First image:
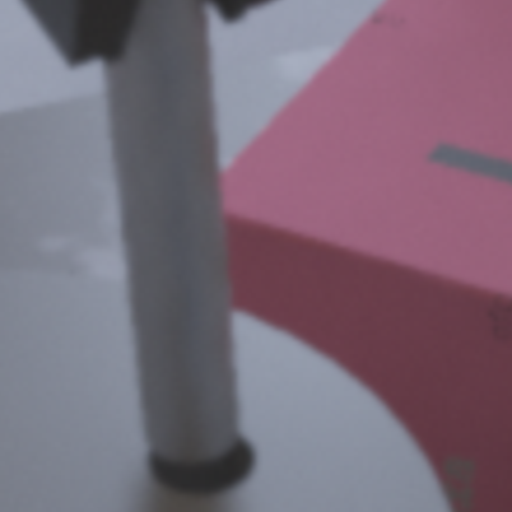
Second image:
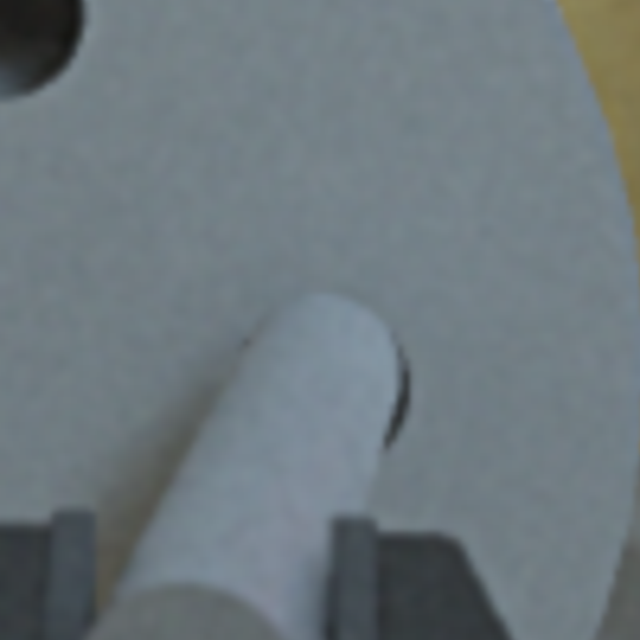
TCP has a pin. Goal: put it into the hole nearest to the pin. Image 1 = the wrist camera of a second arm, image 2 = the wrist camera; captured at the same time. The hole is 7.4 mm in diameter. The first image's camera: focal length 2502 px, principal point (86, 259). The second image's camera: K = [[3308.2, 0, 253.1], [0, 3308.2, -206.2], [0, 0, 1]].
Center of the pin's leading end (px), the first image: (192, 429)
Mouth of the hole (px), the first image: (201, 458)
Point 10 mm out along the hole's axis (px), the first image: (199, 341)
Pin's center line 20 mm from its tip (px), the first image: (169, 190)
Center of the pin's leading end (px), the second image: (321, 372)
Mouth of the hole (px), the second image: (321, 388)
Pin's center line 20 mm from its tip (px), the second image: (272, 491)
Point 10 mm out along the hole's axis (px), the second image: (315, 444)
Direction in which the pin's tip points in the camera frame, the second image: [0.11, -0.04, 0.99]
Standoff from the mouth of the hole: 2 mm
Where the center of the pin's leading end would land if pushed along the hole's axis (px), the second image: (322, 363)
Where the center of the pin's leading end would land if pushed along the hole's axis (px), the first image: (192, 450)
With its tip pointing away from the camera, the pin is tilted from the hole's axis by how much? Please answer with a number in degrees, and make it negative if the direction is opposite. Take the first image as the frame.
2
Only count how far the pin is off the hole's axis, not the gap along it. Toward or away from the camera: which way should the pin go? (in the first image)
Toward the camera
